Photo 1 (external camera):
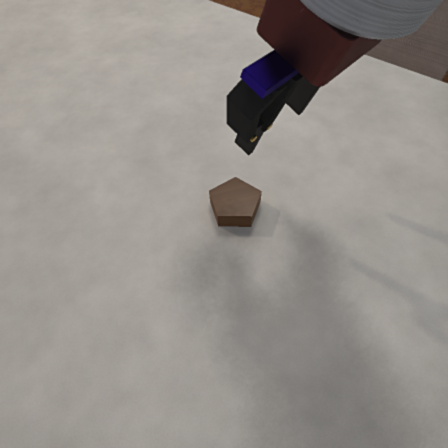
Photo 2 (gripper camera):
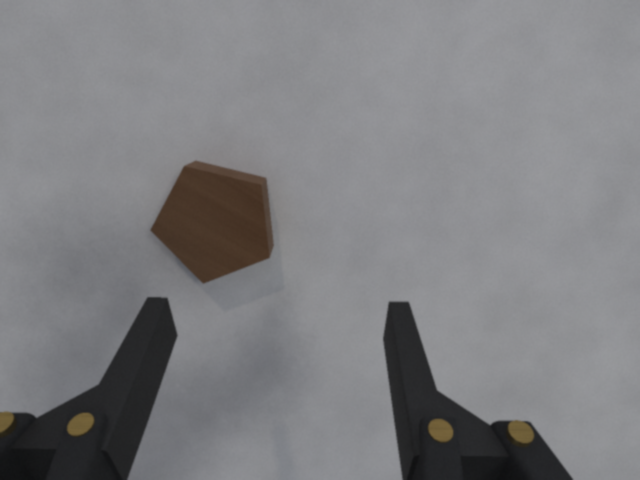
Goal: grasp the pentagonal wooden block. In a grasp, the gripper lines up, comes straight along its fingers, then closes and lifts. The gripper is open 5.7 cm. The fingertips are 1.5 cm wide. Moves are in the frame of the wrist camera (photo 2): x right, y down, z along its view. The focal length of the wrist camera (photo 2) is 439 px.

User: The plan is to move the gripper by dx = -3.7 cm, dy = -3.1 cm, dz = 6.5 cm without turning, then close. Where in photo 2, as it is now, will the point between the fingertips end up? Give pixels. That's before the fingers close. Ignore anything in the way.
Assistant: (205, 216)

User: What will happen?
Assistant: It's held firmly, and lifts cleanly.

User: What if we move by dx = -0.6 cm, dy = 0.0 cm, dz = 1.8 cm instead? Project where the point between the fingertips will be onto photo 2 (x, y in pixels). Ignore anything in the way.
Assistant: (265, 309)

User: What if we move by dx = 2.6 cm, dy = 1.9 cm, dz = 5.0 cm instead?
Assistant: (358, 346)

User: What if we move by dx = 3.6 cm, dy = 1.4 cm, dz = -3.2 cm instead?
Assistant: (446, 420)

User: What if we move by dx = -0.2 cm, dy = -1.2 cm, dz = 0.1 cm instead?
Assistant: (272, 273)
